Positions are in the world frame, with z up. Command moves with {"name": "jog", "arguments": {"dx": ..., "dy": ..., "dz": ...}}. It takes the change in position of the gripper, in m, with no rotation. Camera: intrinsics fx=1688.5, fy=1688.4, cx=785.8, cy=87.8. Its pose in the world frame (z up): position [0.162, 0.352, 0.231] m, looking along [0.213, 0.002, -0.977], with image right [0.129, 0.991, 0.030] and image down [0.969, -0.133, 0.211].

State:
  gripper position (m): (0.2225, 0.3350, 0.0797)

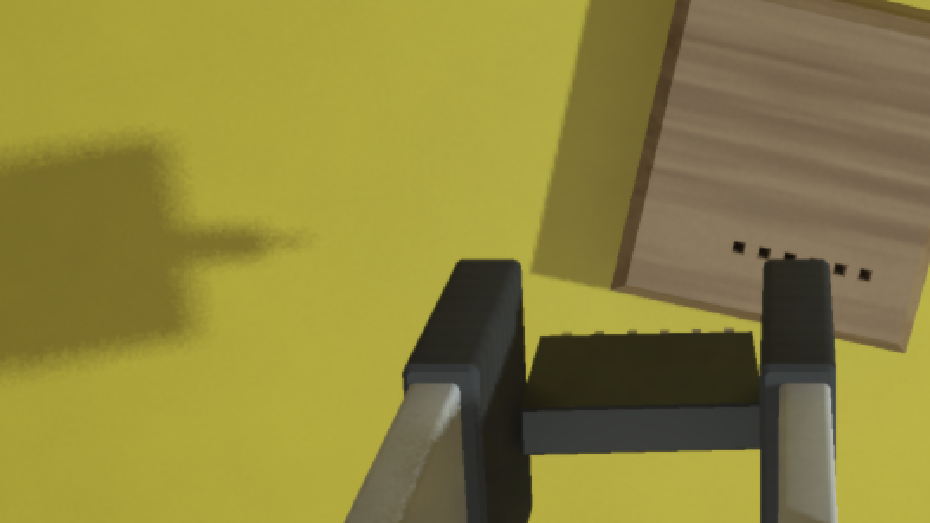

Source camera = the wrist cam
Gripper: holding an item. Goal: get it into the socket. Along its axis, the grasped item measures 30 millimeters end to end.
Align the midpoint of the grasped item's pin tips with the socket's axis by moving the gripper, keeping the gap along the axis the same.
{"name": "jog", "arguments": {"dx": 0.0083, "dy": 0.0174, "dz": 0.0000}}
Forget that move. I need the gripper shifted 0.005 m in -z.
{"name": "jog", "arguments": {"dx": 0.0000, "dy": 0.0000, "dz": -0.0050}}
